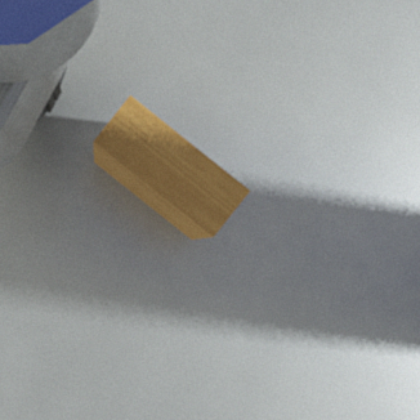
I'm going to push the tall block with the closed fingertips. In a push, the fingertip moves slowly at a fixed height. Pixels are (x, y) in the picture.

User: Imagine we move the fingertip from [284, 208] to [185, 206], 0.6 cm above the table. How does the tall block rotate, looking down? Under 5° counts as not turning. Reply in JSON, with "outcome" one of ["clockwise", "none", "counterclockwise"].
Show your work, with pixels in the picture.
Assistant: In the picture, it goes mostly left.
The center of mass is at [164, 174]. Projected to the push's height, it's at [158, 181].
The push's line passes below the center of mass.
Pushing left, below the center of mass, turns it clockwise.
Answer: {"outcome": "clockwise"}
